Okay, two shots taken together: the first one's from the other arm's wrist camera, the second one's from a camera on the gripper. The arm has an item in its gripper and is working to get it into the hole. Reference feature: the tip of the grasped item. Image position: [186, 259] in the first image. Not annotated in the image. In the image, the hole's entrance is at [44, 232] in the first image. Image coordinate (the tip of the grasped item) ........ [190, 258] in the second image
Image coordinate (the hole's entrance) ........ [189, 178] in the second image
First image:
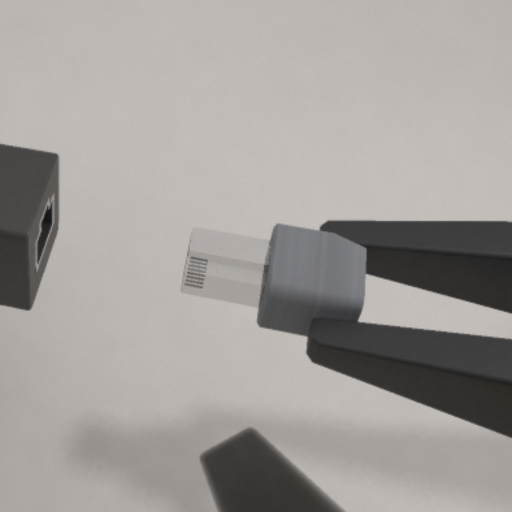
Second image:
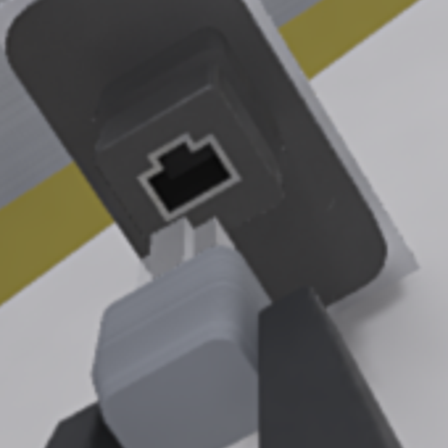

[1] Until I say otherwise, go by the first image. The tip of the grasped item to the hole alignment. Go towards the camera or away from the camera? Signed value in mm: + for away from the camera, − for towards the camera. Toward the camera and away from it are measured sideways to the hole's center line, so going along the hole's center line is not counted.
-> -0.3
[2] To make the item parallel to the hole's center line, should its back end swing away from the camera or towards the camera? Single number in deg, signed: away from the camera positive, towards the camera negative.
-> 0.0
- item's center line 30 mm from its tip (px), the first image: [346, 289]
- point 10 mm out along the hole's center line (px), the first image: [93, 242]
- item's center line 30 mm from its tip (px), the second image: [189, 397]
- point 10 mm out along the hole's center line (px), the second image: [188, 202]
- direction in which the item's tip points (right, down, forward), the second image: [0.00, -0.21, 0.98]
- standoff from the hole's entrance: 28.3 mm
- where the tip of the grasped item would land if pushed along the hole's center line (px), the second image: [190, 178]
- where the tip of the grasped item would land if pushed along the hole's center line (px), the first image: [45, 232]
